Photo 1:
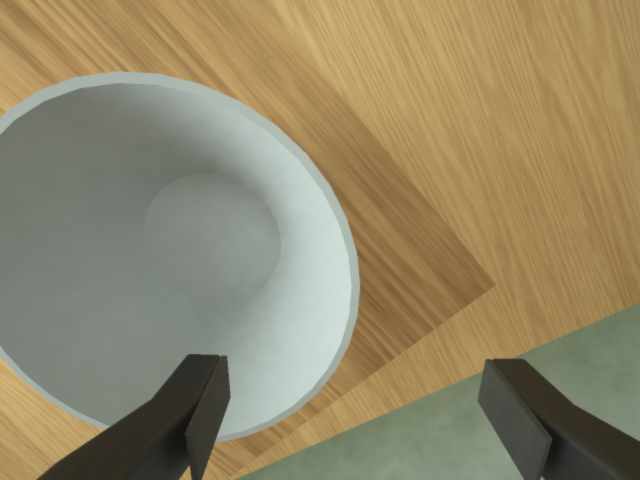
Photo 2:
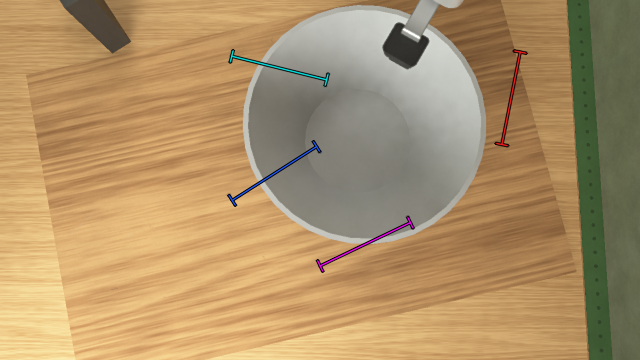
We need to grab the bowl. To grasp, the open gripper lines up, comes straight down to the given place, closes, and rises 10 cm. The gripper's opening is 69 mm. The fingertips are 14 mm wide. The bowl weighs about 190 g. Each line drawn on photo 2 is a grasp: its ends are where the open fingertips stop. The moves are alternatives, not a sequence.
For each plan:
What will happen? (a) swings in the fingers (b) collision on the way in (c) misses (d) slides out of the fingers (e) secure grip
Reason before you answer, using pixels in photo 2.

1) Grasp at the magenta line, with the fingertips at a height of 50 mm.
Open fingertips: (320, 265) and (410, 222)
Way in: a finger hits the bowl at (419, 225).
Answer: b

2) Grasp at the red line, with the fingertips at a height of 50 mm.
Open fingertips: (501, 144) and (520, 52)
Way in: clear.
Between the pads: nothing. They close 11 mm to the side of it.
Answer: c
